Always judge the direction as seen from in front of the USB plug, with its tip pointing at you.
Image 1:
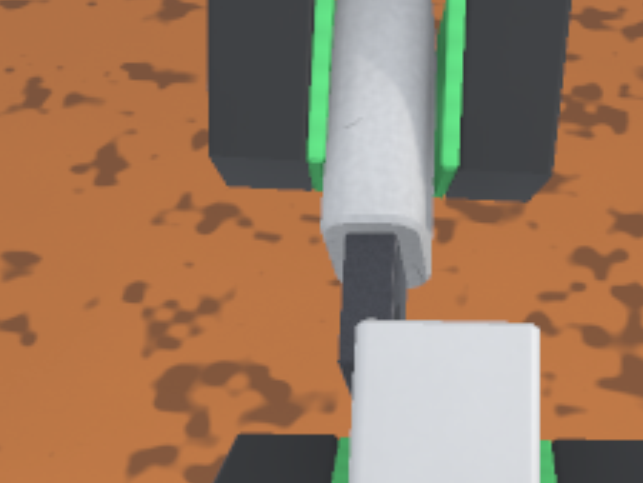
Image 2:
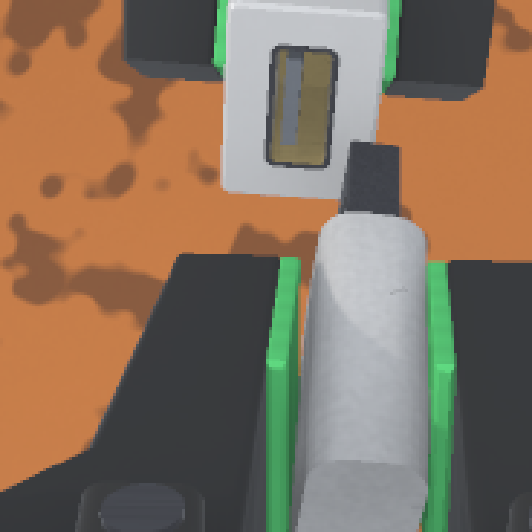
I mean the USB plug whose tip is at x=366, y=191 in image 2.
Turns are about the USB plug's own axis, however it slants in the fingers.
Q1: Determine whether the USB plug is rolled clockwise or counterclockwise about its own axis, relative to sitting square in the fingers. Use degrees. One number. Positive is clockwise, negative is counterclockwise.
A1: -7
